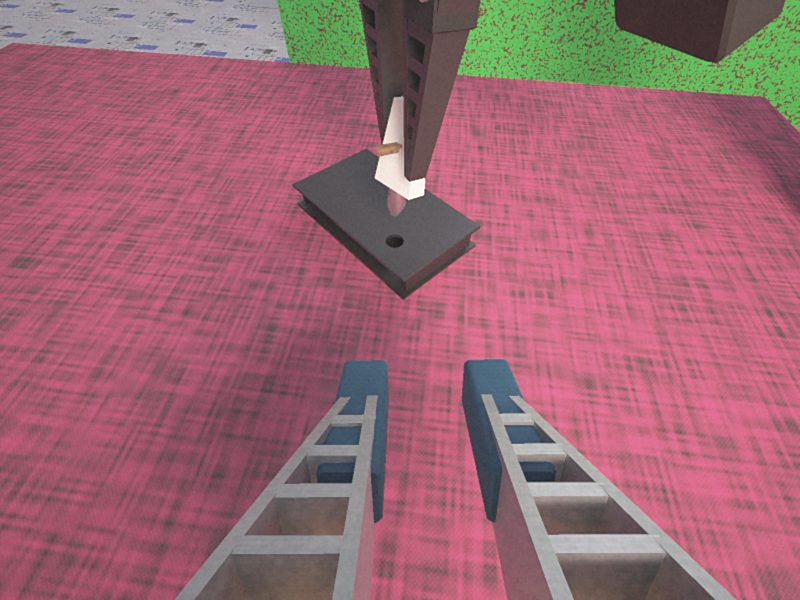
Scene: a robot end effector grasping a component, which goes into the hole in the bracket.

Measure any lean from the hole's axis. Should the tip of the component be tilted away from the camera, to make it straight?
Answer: Yes
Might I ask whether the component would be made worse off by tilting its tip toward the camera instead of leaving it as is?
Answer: Yes
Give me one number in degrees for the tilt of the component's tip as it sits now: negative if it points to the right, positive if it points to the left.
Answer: +8.3°
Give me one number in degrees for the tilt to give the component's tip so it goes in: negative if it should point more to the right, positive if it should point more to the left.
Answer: -8.3°
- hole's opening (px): x=394, y=241
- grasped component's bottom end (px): x=394, y=214
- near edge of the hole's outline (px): x=394, y=247
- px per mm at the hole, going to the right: 2.0
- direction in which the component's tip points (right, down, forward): [-0.16, 0.74, 0.65]
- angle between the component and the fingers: 11.5 degrees
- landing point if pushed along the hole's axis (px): x=394, y=241
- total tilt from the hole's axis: 14.8 degrees
